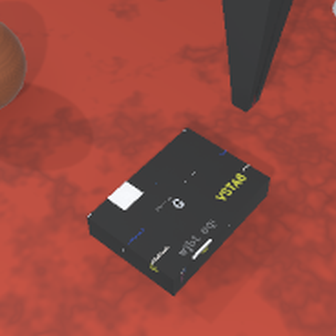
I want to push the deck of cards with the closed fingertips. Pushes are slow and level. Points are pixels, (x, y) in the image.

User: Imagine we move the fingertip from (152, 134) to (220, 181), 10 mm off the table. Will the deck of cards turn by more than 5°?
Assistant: Yes
